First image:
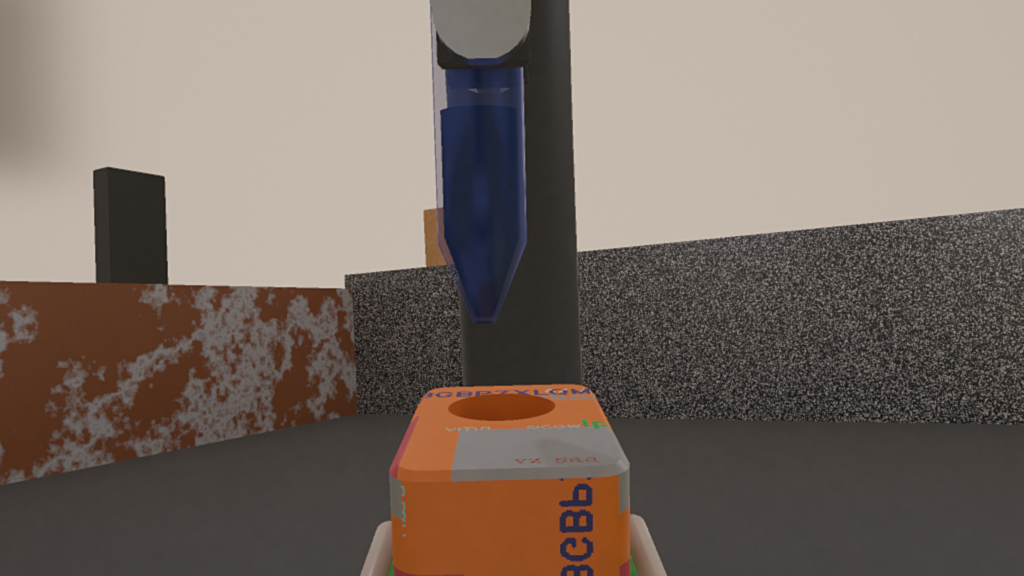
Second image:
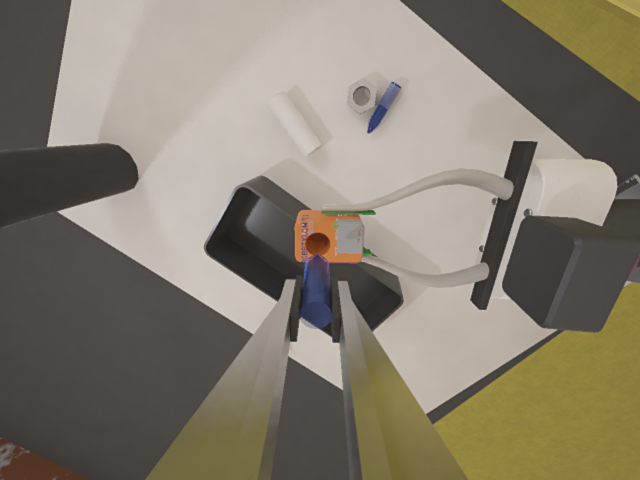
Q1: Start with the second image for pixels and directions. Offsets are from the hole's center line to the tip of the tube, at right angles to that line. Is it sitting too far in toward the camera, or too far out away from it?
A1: Too far out away from it

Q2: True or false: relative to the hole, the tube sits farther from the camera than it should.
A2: True
